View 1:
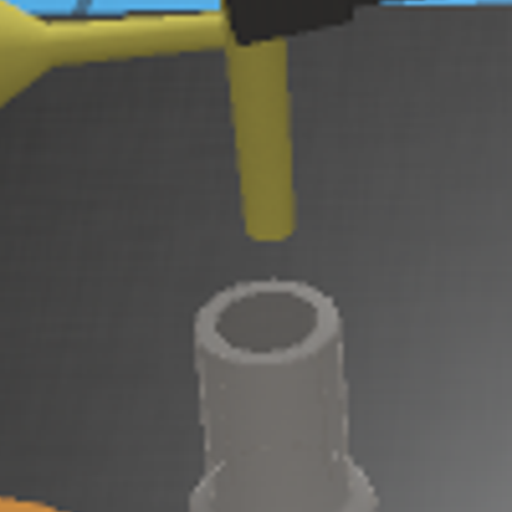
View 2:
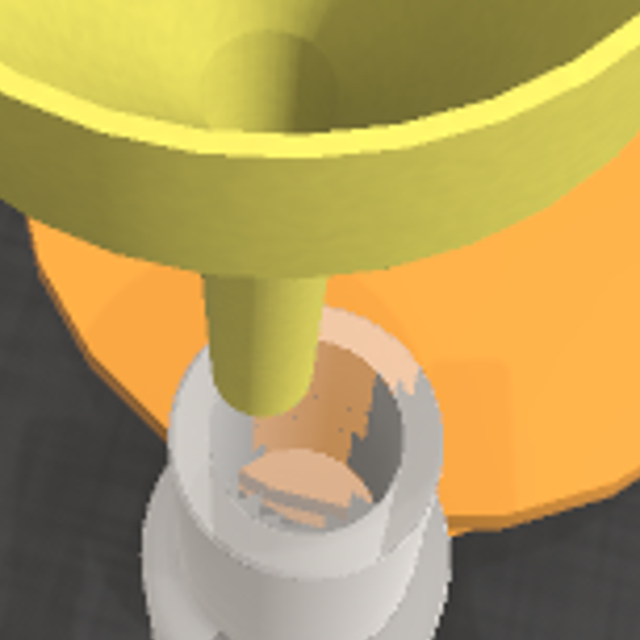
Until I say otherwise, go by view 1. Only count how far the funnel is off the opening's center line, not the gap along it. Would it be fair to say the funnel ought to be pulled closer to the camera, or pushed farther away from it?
pushed

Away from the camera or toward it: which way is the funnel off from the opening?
toward

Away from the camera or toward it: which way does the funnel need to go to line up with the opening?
away

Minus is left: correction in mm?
-2 mm
